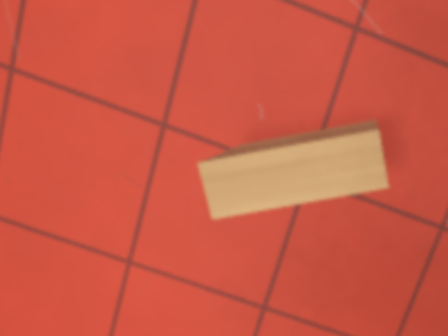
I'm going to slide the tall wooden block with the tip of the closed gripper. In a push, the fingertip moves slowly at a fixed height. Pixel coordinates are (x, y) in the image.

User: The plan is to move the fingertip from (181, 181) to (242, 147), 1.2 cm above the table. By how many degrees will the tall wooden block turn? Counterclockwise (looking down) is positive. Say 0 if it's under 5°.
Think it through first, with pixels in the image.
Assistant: In the image, it goes mostly right.
The center of mass is at (304, 163). Projected to the push's height, it's at (309, 157).
The push's line passes above the center of mass.
Pushing right, above the center of mass, turns it clockwise.
Answer: -13
